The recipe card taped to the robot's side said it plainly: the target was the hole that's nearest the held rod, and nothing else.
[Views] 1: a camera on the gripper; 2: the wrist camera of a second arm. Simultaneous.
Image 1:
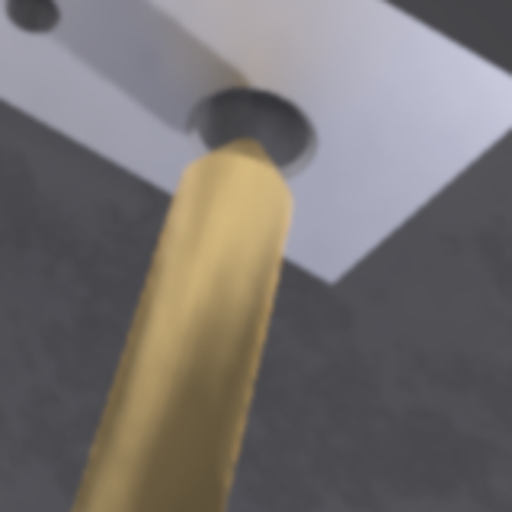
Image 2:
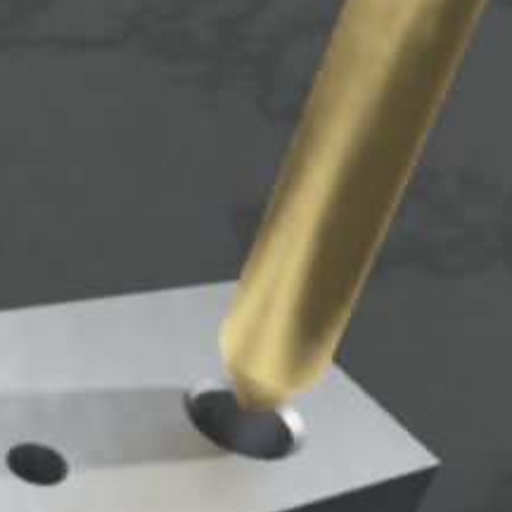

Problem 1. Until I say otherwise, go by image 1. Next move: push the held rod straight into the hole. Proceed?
Not yet. Swing the held rod's tail end 3° right, pivoting on its leading end. Then guide it straight in.
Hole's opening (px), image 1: (251, 136)
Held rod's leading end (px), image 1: (248, 149)
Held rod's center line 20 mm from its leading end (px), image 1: (214, 272)
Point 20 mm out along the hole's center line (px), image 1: (226, 258)
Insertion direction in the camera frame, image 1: [0.24, -0.58, 0.78]
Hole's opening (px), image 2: (244, 417)
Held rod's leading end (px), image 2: (251, 403)
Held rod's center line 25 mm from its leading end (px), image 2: (318, 238)
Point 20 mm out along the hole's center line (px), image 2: (300, 286)
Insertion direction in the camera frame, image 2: [-0.33, 0.84, 0.44]
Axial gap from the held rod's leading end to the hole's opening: 2.3 mm
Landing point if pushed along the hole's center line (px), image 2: (245, 417)
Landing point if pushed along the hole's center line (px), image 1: (250, 137)
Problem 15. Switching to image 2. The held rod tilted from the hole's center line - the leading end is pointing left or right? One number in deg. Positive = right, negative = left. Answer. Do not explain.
1
